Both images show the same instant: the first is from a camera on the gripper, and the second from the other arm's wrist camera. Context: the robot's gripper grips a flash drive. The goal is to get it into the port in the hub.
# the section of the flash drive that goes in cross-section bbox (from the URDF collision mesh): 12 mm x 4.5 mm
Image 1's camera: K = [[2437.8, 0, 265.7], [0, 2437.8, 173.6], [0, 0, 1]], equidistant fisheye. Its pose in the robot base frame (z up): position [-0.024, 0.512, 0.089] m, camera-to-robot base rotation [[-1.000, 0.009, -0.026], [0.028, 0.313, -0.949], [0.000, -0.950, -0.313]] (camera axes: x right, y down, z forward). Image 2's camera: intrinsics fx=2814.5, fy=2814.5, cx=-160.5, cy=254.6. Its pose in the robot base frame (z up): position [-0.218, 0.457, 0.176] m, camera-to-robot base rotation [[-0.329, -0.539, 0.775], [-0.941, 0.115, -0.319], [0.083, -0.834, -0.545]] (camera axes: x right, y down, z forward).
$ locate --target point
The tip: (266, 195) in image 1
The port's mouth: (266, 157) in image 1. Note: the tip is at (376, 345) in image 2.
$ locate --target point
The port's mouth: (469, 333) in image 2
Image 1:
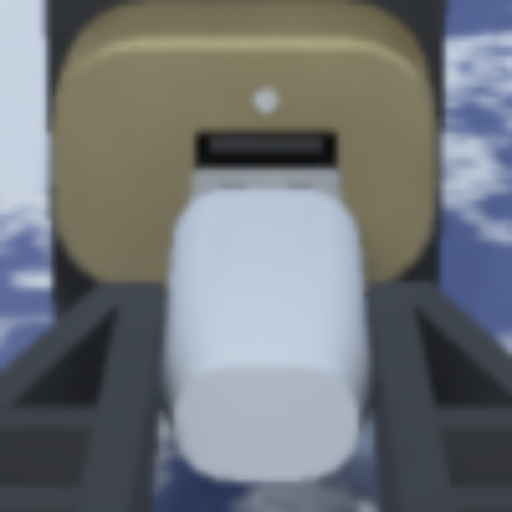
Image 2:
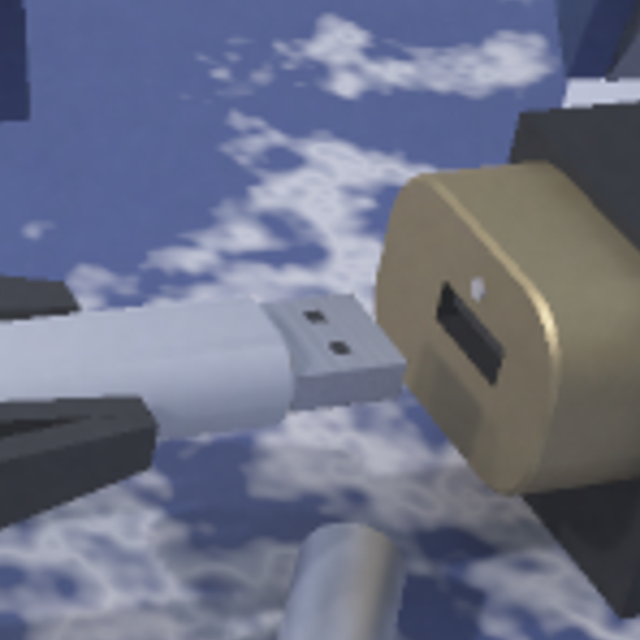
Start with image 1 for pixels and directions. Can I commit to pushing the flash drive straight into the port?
Yes. It's lined up and straight, so push it straight in.
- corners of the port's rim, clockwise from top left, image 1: (194, 130), (337, 130), (337, 183), (195, 183)
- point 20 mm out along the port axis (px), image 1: (266, 235)
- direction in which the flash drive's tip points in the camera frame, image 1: [0.00, -0.31, 0.95]
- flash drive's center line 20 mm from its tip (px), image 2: (186, 368)
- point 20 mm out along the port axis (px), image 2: (283, 356)
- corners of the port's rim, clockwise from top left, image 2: (444, 278), (505, 349), (494, 389), (434, 318)
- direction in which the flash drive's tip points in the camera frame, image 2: [0.95, -0.10, 0.30]
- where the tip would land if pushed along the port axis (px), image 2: (469, 333)
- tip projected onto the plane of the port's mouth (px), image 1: (266, 157)
